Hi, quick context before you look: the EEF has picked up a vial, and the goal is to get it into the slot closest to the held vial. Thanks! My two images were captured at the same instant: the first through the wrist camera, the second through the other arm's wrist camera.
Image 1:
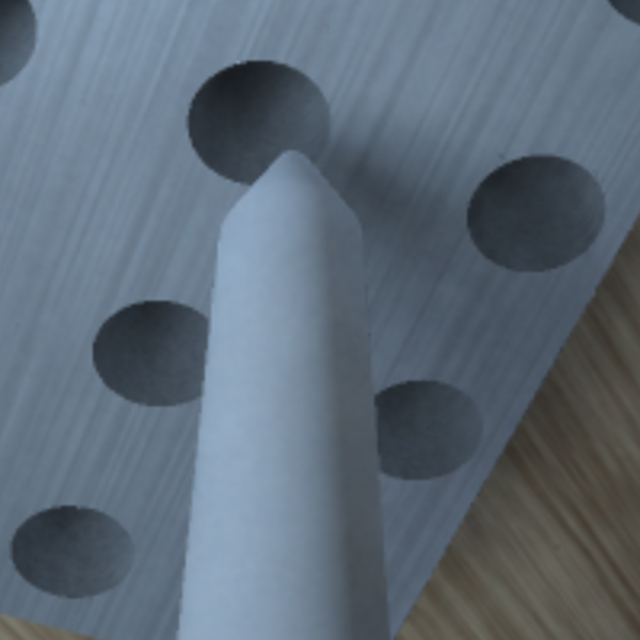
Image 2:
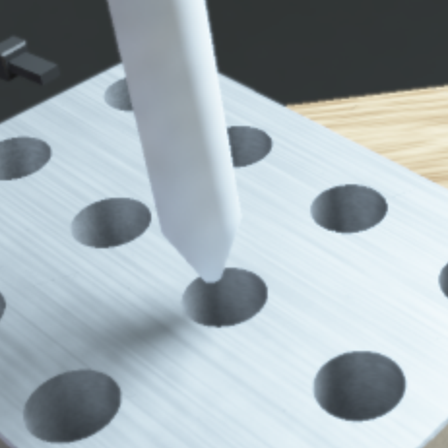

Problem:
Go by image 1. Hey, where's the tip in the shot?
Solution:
[292, 164]

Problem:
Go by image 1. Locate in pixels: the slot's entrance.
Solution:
[259, 124]

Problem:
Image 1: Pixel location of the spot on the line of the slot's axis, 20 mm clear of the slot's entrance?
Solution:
[258, 198]

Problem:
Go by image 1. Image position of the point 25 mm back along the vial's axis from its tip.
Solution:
[290, 280]

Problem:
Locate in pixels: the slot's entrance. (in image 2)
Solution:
[225, 296]

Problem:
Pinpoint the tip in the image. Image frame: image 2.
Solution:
[212, 276]

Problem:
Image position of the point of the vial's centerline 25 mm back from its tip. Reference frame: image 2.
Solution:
[196, 198]

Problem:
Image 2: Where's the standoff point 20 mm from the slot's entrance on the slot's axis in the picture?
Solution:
[215, 240]

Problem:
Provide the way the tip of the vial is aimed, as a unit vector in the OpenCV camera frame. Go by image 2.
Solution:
[0.03, 0.80, 0.59]

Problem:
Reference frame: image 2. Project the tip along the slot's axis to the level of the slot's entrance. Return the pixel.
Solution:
[217, 309]

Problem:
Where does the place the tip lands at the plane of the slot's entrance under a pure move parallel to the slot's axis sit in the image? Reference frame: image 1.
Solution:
[291, 121]

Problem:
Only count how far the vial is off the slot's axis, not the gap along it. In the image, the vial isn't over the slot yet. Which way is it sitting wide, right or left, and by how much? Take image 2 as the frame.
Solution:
Left, 2.4 mm

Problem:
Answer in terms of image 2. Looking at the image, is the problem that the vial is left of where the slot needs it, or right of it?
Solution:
It's left of it.
